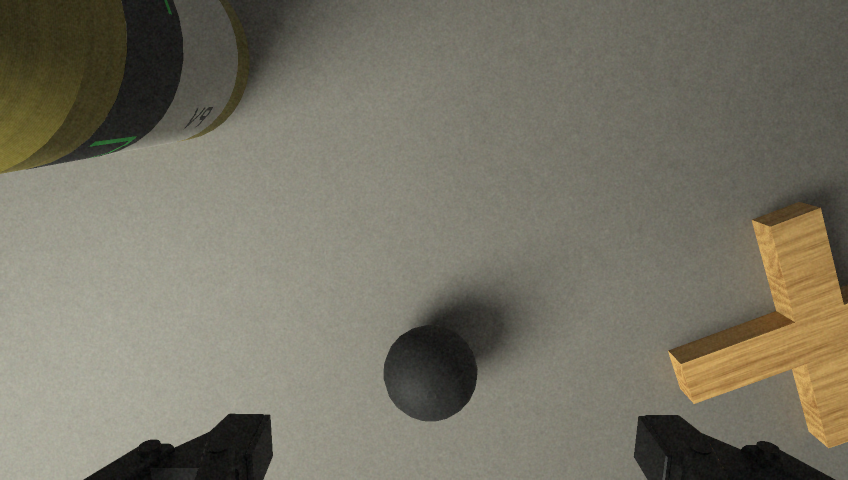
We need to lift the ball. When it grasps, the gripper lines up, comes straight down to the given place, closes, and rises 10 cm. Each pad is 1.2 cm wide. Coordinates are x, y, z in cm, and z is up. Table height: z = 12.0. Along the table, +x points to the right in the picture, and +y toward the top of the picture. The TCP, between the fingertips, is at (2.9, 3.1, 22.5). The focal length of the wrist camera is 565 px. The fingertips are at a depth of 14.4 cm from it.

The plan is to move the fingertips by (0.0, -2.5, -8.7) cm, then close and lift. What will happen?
It's held firmly, and lifts cleanly.
